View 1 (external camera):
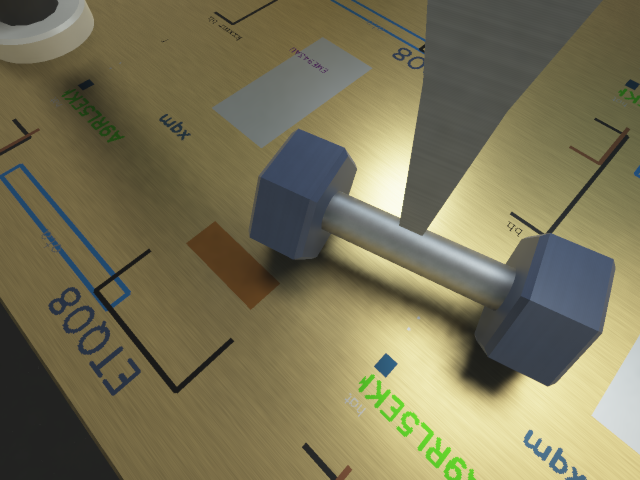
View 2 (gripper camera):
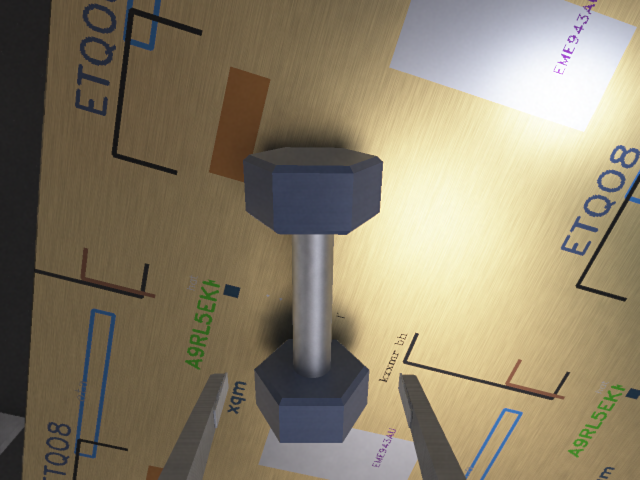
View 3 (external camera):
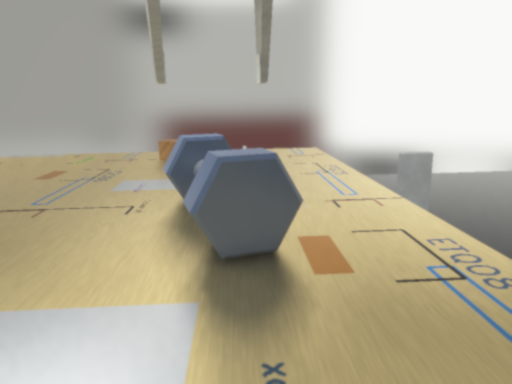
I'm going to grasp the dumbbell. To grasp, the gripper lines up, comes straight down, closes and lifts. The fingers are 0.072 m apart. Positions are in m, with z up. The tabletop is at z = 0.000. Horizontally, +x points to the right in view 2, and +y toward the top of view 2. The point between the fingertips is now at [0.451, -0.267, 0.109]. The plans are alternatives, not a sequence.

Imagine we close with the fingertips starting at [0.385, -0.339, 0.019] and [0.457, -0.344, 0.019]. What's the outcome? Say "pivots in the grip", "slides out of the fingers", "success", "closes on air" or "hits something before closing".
hits something before closing

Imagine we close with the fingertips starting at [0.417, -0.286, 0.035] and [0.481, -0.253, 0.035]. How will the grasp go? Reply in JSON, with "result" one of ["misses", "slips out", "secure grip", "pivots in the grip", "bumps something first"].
{"result": "slips out"}

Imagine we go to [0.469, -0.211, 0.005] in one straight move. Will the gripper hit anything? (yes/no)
yes

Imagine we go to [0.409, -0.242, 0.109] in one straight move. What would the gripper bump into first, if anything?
Nothing

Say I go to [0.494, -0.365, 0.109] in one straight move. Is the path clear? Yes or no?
Yes

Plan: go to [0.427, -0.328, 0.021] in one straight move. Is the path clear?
No
